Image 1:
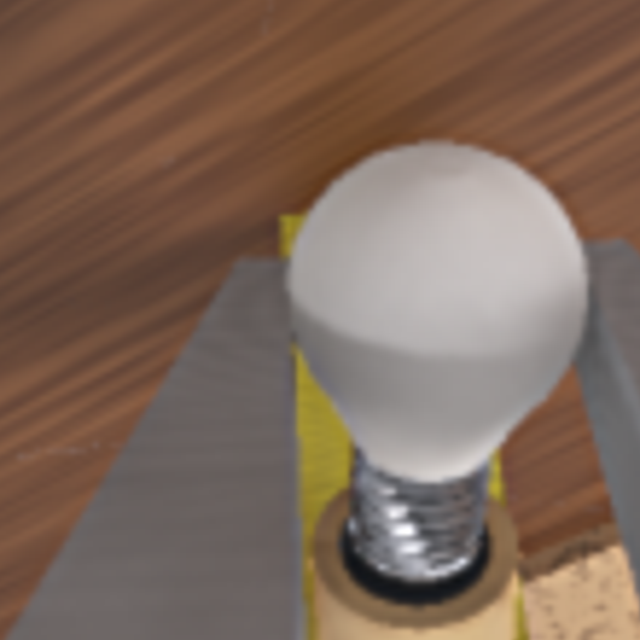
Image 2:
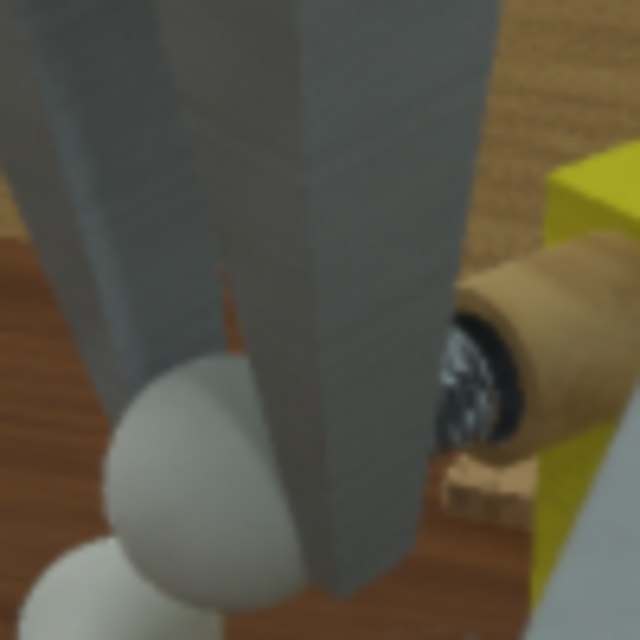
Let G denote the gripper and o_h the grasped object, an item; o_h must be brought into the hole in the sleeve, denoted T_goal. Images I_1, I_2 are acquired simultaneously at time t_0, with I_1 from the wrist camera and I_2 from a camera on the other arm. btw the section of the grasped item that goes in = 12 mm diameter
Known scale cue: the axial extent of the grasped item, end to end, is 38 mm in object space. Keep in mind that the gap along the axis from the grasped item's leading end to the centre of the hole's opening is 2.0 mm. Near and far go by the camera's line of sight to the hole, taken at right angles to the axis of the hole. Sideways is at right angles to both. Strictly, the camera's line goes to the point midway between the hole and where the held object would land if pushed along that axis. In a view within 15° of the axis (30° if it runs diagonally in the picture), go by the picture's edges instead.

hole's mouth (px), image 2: (476, 377)
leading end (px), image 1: (414, 532)
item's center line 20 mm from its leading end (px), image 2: (289, 458)
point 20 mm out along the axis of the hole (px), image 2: (314, 445)
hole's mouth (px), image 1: (414, 544)
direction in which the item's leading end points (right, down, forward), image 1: [-0.02, 0.83, 0.56]
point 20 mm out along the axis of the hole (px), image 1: (415, 382)
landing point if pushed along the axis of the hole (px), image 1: (414, 546)
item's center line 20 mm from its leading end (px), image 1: (430, 353)
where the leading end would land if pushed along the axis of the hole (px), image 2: (477, 375)
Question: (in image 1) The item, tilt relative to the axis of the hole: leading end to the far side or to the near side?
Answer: near side
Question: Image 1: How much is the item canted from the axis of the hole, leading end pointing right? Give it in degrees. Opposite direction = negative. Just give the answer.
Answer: -4
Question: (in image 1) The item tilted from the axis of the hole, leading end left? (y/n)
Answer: yes
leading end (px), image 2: (461, 381)
